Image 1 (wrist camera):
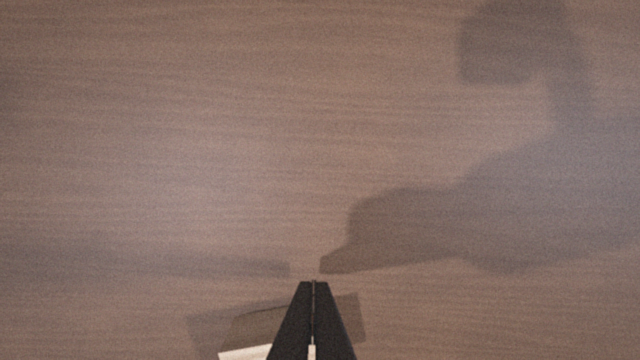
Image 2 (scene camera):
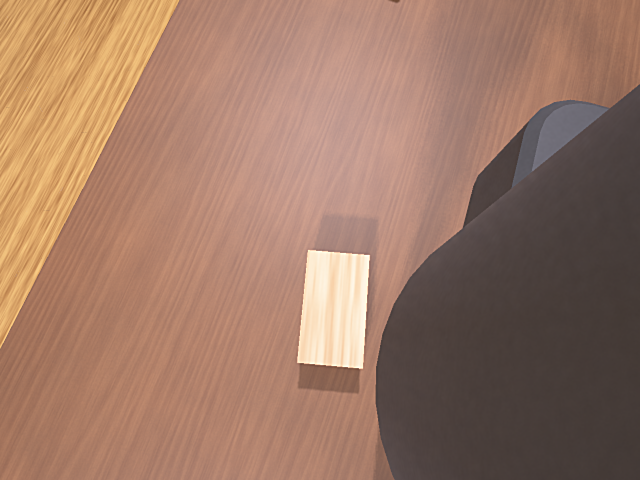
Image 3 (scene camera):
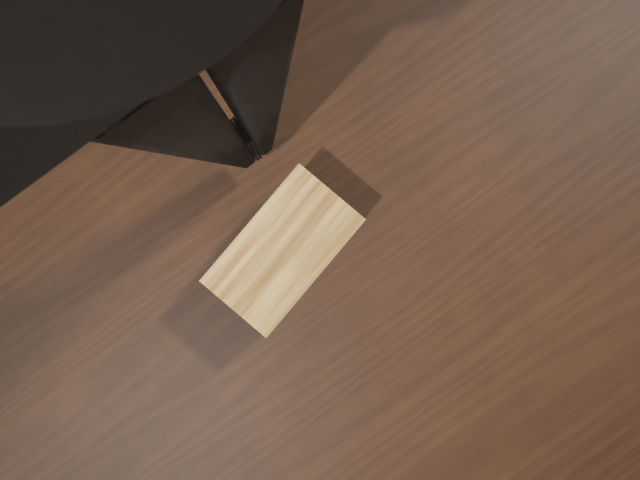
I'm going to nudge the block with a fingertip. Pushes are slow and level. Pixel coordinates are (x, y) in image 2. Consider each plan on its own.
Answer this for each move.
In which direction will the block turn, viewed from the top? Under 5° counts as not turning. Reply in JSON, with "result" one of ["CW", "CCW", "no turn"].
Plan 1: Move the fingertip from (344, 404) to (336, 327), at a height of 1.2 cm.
{"result": "no turn"}
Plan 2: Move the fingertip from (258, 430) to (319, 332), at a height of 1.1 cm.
{"result": "no turn"}
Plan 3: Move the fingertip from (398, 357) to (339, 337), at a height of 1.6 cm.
{"result": "CW"}
